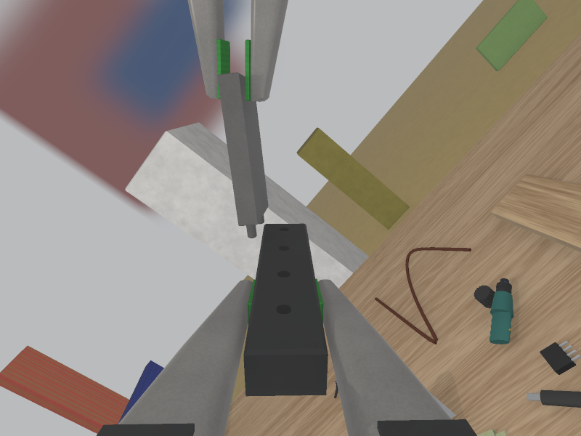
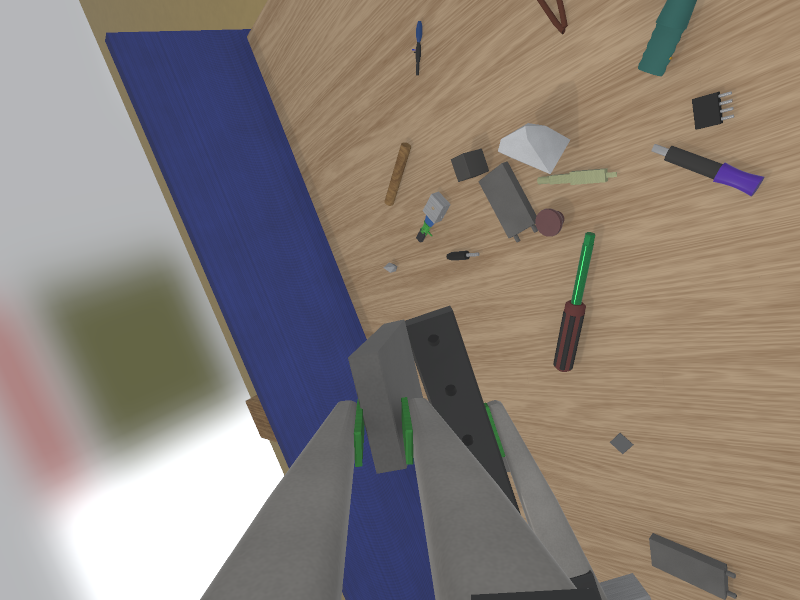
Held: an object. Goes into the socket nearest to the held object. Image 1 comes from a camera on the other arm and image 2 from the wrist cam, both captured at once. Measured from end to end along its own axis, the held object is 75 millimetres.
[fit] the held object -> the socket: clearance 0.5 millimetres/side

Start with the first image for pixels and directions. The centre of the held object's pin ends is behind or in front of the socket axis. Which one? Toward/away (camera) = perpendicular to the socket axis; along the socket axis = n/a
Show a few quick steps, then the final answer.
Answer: The first image: tip at x=256, y=229, socket at x=284, y=238
The second image: tip at x=405, y=357, socket at x=442, y=365
Let g be the gap along the axis, d the offset away from the first image's camera, and s the offset to the right in the first image
s ≈ -14.0 mm
In the first image it looks 4.6 mm out along the axis: 0.92 g + 0.38 d + 0.02 s = 4.6
In the second image it looks -7.5 mm out along the axis: 0.28 g - 0.95 d - 0.1 s = -7.5
Solving: g = 1.3 mm, d = 9.7 mm
So: behind

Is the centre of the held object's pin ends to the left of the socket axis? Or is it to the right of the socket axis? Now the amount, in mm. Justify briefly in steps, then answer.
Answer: Tip at x=256, y=229, socket at x=284, y=238
Gap along the axis ≈ 1.2 mm
Pushed straight in, it lands at x=256, y=231
Its miss has a component of 27.1 px to the left
Scale that way ≈ 1.93 px/mm
Offset = 27.1 / 1.93 = 14.0 mm
So: left, 14.0 mm

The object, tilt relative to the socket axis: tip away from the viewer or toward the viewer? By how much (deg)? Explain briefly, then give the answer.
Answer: If it were straight, the object would be seen about 69° from end-on
It's seen about 74° from end-on
Its rear end leans 74 - 69 = 5° away from the viewer, so its tip points toward the viewer
So: toward, 5°

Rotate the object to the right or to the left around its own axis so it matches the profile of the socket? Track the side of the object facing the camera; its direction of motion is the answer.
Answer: right

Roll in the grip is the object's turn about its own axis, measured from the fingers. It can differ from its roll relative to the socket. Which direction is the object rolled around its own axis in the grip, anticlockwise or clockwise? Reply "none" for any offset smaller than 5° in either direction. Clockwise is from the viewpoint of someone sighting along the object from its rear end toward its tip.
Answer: anticlockwise

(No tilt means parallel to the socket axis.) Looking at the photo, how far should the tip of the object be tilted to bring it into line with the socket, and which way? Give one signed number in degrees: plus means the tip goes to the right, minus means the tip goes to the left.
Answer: -5°
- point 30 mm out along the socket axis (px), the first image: x=283, y=180
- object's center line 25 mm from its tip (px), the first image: x=250, y=183
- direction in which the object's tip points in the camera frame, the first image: [0.10, 0.96, 0.26]
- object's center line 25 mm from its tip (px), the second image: x=398, y=371
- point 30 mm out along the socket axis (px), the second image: x=448, y=386
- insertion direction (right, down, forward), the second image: [0.01, -0.14, 0.99]
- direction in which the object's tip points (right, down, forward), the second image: [0.13, -0.10, 0.99]
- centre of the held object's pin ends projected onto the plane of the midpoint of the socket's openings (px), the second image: x=405, y=357

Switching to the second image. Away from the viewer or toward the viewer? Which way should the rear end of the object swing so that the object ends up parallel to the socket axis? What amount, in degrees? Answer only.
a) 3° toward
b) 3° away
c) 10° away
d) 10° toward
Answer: b
